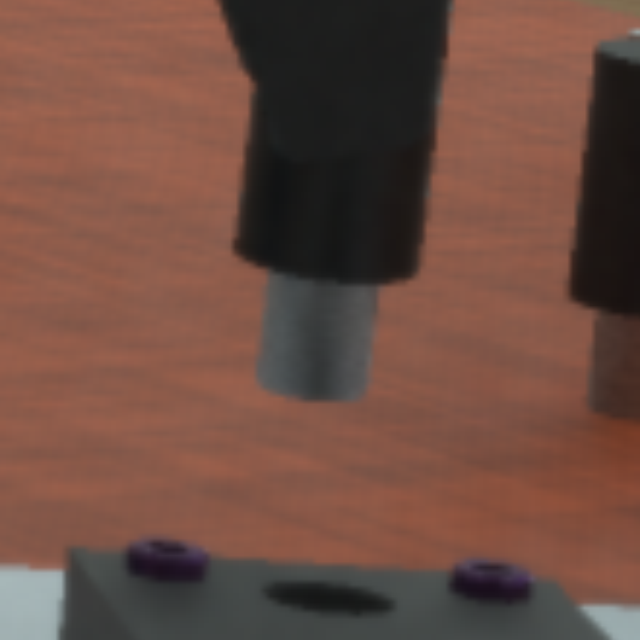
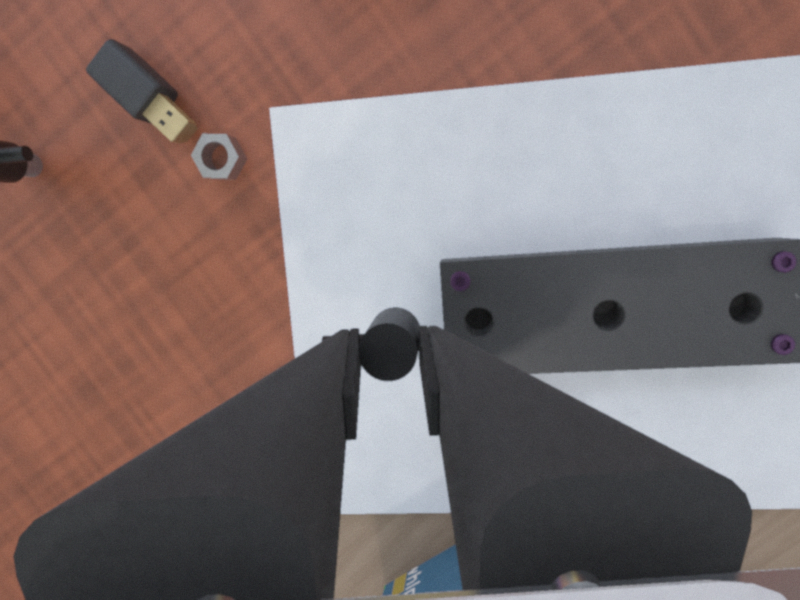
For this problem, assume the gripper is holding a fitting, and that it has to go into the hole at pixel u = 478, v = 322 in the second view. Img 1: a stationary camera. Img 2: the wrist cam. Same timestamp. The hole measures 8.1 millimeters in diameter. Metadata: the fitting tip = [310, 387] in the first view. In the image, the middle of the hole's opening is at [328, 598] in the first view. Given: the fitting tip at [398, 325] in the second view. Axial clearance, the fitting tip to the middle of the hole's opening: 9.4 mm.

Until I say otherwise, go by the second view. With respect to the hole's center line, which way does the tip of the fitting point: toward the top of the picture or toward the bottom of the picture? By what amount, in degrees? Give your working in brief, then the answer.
Tip at [398, 325]
20 mm back along its center line: [391, 342]
If it were straight, that would be at [386, 342]
The difference has a component of 0.2 px toward the top of the picture
At about 4.31 px/mm, that's 0.2 / 4.31 = 0.0 mm
Its back end leans asin(0.0 / 20) = 0° that way
Final answer: 0°
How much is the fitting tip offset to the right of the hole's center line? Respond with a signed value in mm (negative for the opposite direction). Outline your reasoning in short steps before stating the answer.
Tip at [398, 325], hole at [478, 322]
Gap along the axis ≈ 9.4 mm
Pushed straight in, it lands at [402, 318]
Its miss has a component of 76.1 px left
Scale that way ≈ 3.57 px/mm
Offset = 76.1 / 3.57 = 21.3 mm
Final answer: -21.3
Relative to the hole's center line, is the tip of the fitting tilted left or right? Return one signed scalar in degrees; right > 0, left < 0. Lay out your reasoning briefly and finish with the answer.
Tip at [398, 325]
20 mm back along its center line: [391, 342]
If it were straight, that would be at [386, 342]
The difference has a component of 4.8 px right
At about 4.36 px/mm, that's 4.8 / 4.36 = 1.1 mm
Its back end leans asin(1.1 / 20) = 3° that way, so its tip points left
Final answer: -3
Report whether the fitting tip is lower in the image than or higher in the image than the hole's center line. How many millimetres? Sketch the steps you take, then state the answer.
Tip at [398, 325], hole at [478, 322]
Gap along the axis ≈ 9.4 mm
Pushed straight in, it lands at [402, 318]
Its miss has a component of 2.2 px toward the top of the picture
Scale that way ≈ 3.51 px/mm
Offset = 2.2 / 3.51 = 0.6 mm
Final answer: higher, 0.6 mm
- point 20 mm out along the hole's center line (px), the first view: [361, 297]
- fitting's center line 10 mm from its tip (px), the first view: [328, 243]
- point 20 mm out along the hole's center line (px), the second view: [480, 338]
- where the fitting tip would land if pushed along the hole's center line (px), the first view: [295, 523]
